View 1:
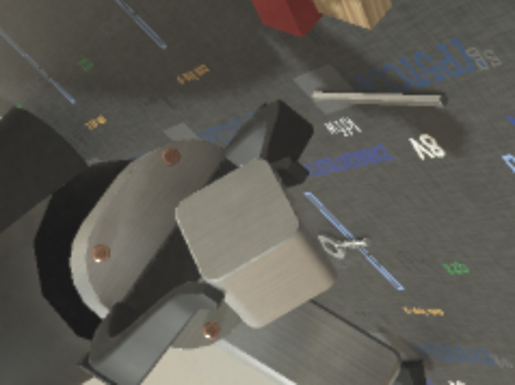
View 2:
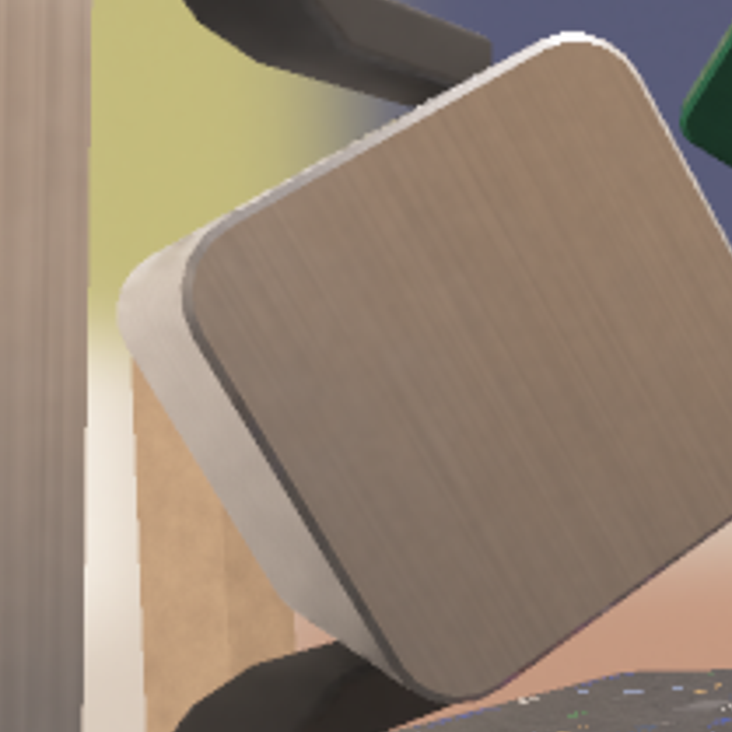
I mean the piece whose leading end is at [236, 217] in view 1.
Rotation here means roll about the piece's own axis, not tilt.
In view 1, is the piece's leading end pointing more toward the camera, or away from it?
Toward

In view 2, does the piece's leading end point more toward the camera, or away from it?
Away

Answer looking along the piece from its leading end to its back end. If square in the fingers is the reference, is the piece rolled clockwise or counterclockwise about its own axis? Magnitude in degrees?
31.2° clockwise

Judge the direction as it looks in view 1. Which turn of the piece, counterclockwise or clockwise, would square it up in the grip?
Counterclockwise
